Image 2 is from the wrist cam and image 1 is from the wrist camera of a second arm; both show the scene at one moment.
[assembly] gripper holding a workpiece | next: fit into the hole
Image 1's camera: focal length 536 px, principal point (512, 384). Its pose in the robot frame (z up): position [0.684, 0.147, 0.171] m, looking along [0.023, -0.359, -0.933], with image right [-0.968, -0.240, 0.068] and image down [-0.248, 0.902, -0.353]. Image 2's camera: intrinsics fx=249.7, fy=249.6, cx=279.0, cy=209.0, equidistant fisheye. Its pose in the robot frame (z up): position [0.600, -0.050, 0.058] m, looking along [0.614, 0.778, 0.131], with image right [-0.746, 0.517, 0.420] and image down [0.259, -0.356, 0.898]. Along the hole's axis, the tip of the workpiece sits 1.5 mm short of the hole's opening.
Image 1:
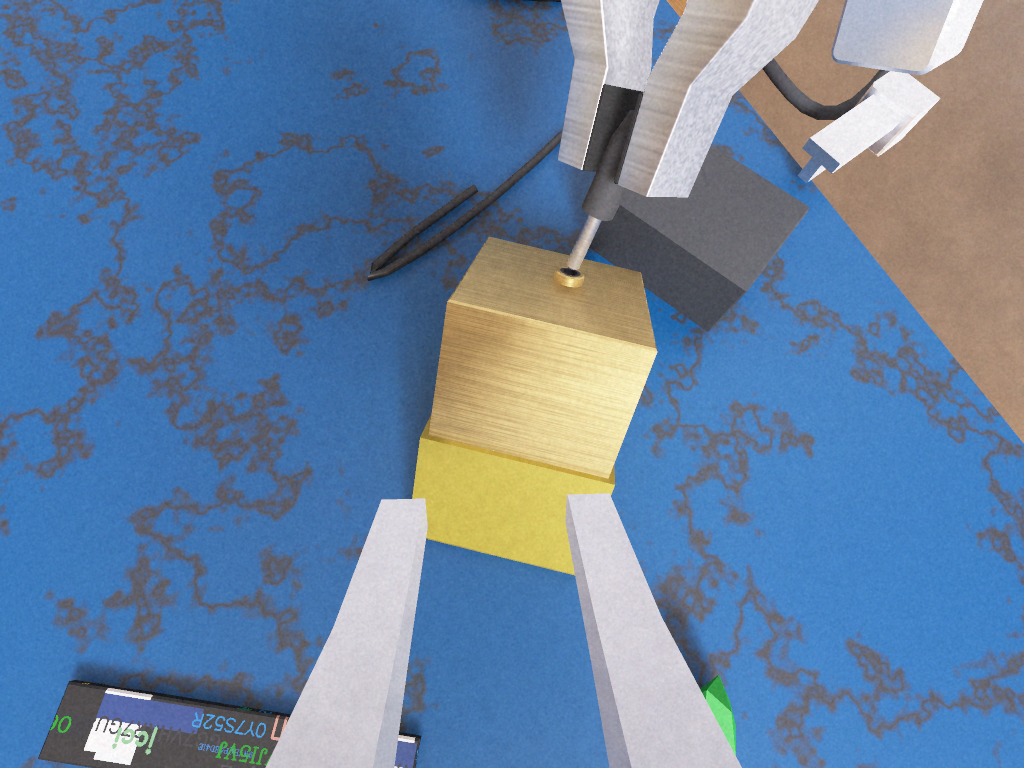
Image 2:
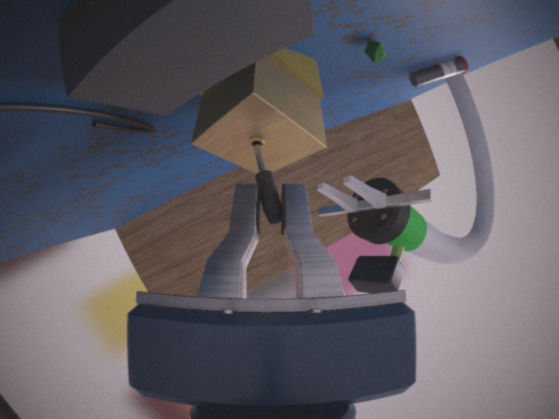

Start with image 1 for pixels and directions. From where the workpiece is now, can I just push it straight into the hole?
No. Swing the workpiece's rear end 9° left and 10° away from the camera, pivoting on its tip. Then push it straight in.
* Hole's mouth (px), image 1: (570, 272)
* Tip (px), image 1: (572, 267)
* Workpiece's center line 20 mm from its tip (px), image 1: (600, 204)
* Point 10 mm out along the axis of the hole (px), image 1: (579, 238)
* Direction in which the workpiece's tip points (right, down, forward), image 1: [-0.30, 0.68, 0.66]
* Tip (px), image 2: (256, 145)
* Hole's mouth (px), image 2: (256, 143)
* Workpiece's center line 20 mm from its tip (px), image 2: (264, 178)
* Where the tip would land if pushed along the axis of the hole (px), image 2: (256, 143)
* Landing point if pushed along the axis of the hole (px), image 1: (570, 272)
